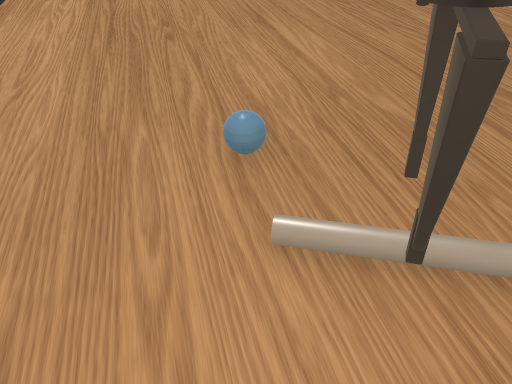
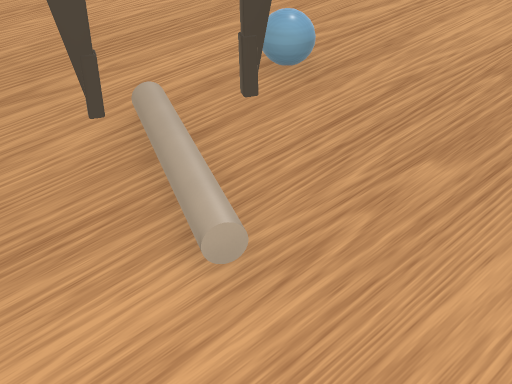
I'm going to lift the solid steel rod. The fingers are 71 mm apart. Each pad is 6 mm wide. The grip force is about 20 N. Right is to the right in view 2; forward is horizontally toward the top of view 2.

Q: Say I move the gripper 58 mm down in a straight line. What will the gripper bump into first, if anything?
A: The table
